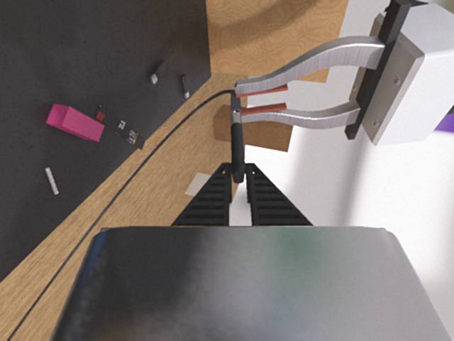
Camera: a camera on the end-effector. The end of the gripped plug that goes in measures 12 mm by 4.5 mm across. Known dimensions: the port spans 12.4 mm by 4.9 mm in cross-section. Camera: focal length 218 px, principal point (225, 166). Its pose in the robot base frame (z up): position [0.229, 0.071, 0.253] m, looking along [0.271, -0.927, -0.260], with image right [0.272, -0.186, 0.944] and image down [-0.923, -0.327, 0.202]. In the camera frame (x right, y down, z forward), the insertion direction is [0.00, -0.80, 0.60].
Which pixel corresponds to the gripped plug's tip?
(236, 118)
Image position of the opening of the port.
(235, 117)
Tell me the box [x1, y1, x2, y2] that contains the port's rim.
[232, 110, 239, 123]
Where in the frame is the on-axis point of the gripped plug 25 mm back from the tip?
(237, 144)
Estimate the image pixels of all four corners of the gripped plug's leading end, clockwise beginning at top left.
(232, 112), (239, 111), (239, 124), (232, 125)
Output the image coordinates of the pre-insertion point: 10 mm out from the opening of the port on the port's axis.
(236, 126)
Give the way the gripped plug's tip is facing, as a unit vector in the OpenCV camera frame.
[0.00, -0.80, 0.60]
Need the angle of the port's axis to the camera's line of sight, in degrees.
41
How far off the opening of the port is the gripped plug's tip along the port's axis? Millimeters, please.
5.8 mm
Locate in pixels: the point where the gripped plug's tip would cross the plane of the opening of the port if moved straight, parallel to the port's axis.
(235, 113)
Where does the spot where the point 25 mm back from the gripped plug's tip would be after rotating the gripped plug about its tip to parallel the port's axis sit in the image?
(237, 144)
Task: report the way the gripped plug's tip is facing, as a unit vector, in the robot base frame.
[0.90, -0.29, -0.32]
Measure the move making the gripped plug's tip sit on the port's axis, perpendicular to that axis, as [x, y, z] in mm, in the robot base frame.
[-1.1, -3.4, -0.1]
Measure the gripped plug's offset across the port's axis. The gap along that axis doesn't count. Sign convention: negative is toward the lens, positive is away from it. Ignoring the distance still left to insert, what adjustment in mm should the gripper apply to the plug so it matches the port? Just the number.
3.6
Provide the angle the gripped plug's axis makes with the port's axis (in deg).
0
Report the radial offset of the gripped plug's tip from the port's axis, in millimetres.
3.6
